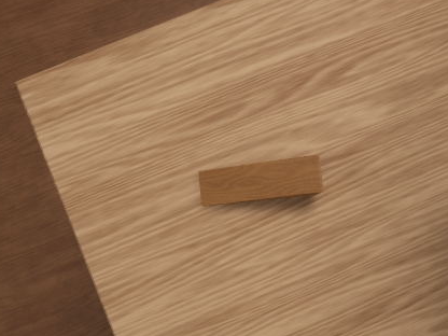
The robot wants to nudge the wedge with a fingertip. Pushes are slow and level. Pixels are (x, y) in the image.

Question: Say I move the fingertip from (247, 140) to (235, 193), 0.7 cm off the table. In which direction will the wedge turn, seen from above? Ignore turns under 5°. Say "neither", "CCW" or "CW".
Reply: CCW
